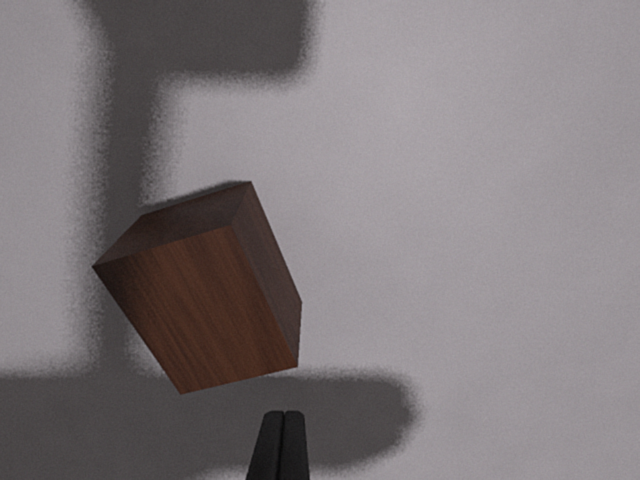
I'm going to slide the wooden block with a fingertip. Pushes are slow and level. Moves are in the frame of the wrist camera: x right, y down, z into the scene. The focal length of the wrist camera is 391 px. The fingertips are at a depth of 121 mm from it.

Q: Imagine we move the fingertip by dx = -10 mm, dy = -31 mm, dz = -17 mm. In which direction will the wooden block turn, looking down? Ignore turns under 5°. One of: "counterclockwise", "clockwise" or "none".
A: none

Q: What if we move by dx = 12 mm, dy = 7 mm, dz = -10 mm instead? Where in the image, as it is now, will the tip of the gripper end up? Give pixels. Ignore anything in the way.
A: [323, 461]
